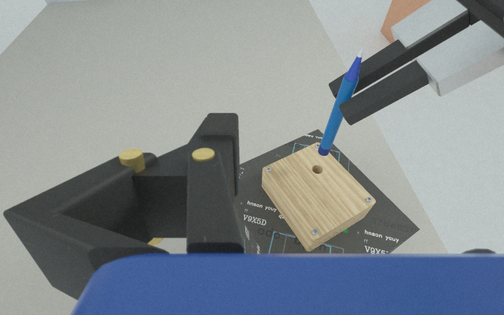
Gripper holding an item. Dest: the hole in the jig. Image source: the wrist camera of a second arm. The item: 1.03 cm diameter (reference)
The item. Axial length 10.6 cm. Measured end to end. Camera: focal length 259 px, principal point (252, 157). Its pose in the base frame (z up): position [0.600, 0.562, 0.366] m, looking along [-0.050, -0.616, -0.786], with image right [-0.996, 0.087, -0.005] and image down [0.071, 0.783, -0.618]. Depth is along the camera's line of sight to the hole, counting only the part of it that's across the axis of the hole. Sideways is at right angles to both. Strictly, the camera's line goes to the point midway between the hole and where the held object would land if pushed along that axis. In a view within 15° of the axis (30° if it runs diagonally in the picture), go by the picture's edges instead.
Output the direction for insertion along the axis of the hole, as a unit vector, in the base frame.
[0.00, 0.00, -1.00]
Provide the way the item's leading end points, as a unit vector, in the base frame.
[0.01, -0.04, -1.00]
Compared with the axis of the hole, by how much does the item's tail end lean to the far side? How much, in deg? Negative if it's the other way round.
-2
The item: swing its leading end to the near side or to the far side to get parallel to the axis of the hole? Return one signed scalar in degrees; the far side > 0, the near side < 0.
-2
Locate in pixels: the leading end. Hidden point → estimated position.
(323, 152)
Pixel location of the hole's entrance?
(317, 169)
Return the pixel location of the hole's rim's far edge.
(318, 165)
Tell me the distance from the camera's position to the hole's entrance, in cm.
27.6 cm
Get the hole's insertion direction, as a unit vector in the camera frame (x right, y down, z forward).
[0.00, 0.62, 0.79]
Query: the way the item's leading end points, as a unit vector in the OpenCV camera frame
[-0.01, 0.59, 0.81]
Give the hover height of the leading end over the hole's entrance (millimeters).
27.3
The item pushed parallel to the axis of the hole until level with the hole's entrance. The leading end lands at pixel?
(317, 169)
